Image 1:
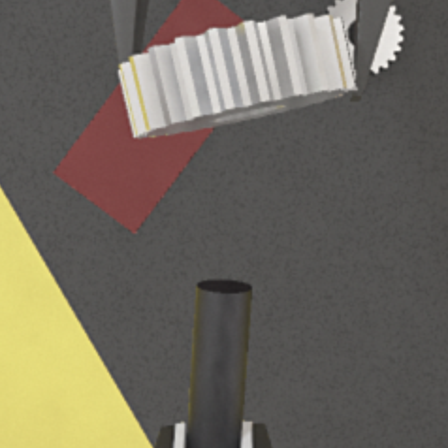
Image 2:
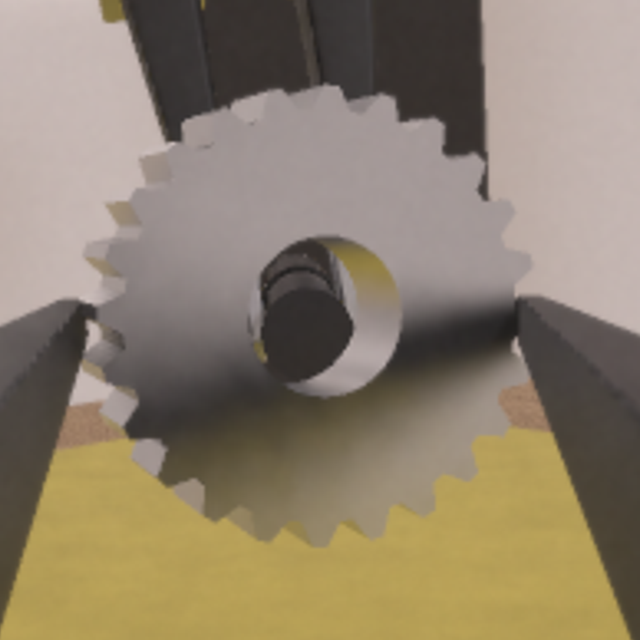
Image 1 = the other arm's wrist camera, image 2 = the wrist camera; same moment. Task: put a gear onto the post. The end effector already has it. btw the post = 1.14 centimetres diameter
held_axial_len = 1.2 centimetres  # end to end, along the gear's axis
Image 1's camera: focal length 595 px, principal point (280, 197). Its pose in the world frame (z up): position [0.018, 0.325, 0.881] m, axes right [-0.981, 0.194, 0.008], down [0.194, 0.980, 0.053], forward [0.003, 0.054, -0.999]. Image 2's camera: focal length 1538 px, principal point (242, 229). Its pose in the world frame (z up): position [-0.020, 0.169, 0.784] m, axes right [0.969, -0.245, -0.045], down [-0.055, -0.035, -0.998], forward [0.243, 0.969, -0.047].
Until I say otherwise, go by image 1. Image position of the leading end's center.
(247, 114)
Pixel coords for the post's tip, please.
(224, 286)
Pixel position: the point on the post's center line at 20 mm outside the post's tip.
(231, 187)
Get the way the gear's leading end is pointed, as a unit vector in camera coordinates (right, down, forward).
[0.21, 0.97, 0.08]
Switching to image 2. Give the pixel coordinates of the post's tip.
(307, 334)
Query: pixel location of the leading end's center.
(287, 309)
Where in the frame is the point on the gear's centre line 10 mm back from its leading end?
(318, 314)
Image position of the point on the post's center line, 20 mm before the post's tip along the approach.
(310, 348)
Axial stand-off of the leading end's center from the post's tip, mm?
34 mm
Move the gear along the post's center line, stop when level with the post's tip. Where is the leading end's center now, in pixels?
(286, 293)
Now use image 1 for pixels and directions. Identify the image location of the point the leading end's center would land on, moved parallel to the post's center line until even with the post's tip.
(234, 293)
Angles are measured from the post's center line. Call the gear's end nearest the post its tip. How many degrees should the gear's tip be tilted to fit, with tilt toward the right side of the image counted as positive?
-17°
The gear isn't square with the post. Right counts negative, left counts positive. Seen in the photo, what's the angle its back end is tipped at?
17°
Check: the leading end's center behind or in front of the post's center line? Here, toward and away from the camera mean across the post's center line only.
in front
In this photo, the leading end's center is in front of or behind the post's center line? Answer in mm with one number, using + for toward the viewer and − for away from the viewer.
5
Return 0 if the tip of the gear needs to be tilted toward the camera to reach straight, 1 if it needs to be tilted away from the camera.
1
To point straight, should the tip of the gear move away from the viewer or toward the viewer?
away
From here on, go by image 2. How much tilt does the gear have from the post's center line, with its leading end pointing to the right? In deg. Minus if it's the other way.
-17
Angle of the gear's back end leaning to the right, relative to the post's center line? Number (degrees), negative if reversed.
17
